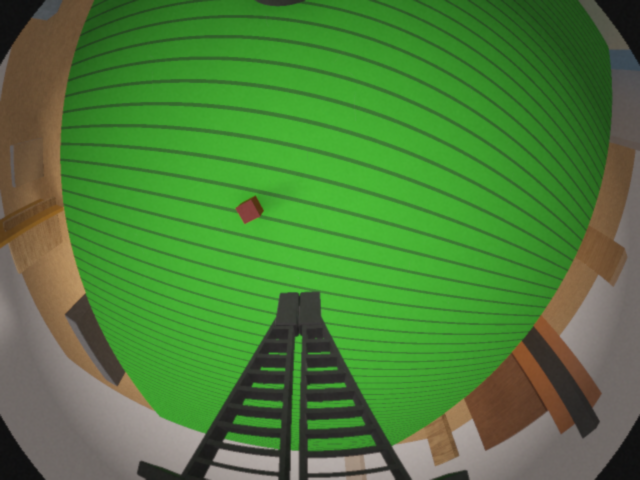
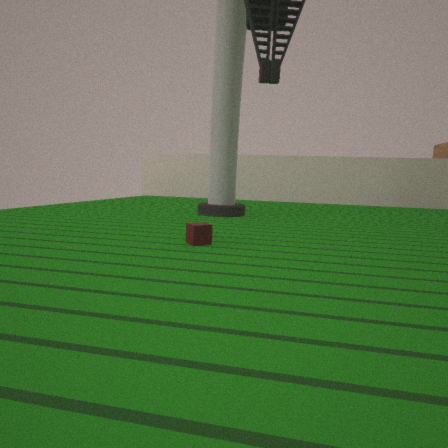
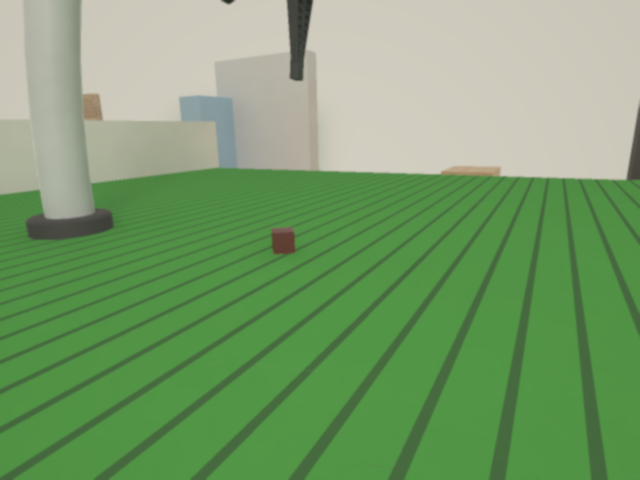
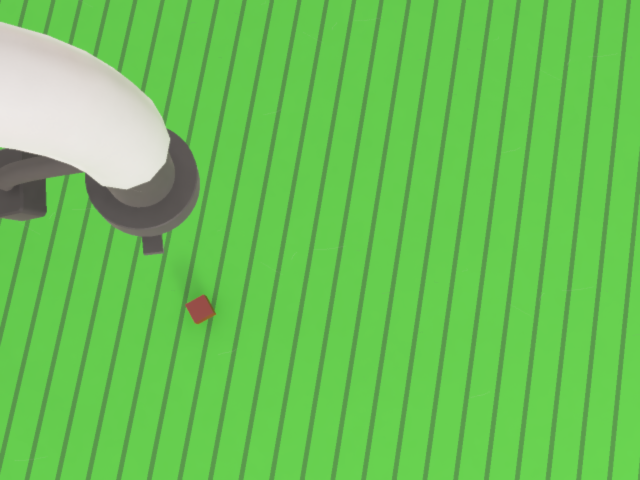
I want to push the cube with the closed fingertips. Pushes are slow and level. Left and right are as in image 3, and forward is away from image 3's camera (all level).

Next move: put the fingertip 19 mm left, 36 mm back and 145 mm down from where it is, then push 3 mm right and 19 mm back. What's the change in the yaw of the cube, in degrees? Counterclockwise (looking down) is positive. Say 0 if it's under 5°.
0
